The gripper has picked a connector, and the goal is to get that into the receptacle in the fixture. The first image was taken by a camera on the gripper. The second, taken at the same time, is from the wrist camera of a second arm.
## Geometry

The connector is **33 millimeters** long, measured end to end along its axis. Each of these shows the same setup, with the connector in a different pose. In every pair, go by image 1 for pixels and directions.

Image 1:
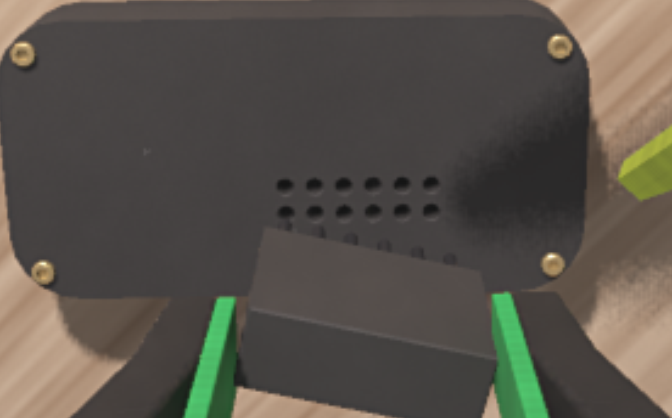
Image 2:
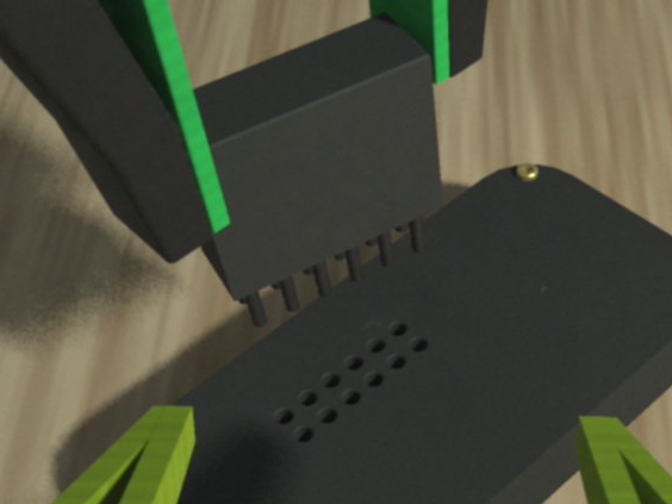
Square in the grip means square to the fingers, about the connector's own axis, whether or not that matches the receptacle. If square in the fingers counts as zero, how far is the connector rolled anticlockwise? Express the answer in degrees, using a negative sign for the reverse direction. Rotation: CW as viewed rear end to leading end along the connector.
-13.8

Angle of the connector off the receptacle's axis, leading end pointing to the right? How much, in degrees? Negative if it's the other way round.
0.0

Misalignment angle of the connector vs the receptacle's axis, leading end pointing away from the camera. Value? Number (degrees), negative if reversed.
-0.7
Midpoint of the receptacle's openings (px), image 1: (358, 200)
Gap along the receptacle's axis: 27.5 mm

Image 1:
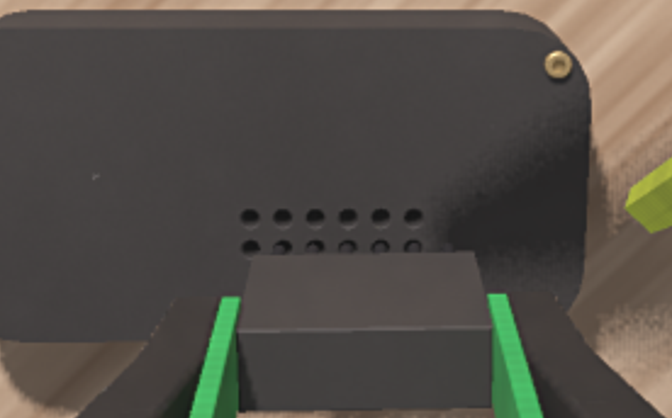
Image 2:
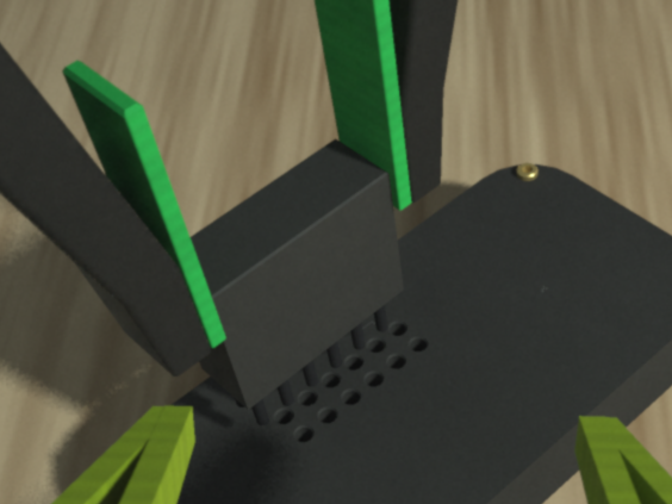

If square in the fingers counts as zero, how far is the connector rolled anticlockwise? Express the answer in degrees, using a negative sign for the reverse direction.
0.0

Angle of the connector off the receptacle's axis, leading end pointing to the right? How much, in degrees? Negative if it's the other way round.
0.0

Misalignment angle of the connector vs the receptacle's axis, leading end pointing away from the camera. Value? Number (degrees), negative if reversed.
0.0
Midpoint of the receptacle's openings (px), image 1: (332, 234)
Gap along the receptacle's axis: 6.4 mm

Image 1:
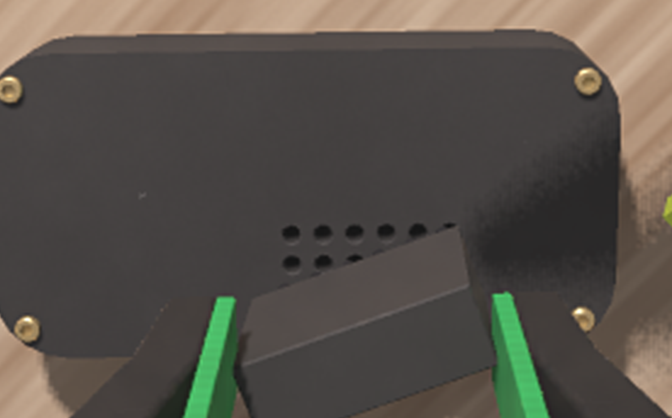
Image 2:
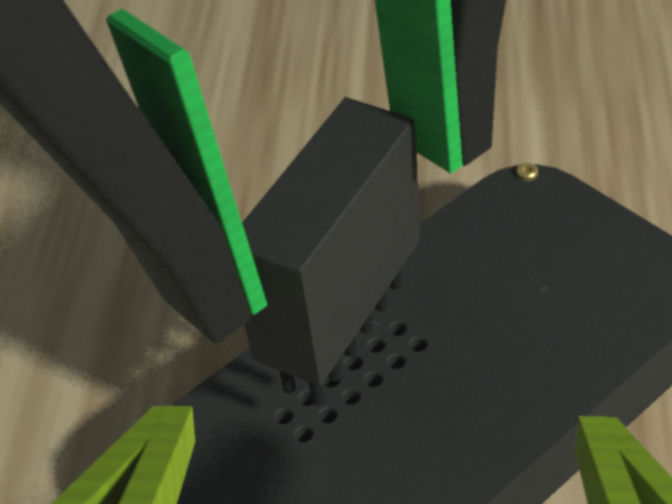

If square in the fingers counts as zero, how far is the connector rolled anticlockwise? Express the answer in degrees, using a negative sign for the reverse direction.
20.0

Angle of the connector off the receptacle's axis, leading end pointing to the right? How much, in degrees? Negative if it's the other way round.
1.6

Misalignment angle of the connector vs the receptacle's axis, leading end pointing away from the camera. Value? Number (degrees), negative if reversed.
2.6
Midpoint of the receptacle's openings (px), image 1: (370, 249)
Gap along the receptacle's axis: 11.1 mm

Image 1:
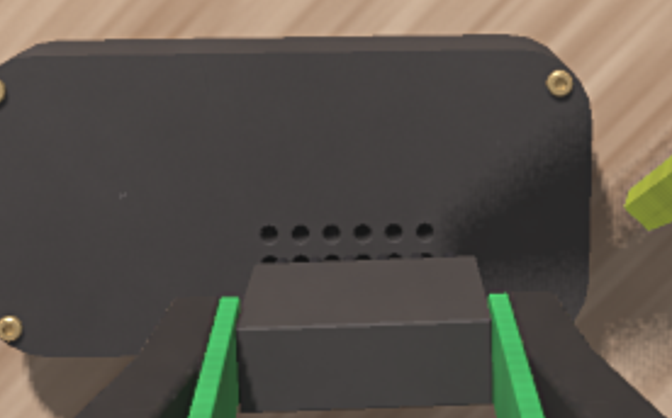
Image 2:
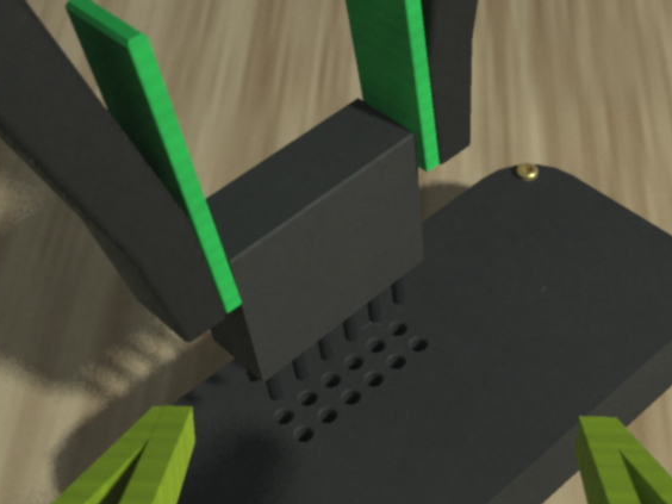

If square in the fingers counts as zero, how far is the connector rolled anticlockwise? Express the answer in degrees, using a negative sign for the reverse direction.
1.5

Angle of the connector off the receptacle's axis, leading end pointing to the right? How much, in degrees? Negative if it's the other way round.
0.9

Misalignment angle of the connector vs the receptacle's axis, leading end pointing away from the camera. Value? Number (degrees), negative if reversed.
1.3
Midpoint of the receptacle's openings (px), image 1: (347, 248)
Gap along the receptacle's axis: 14.1 mm
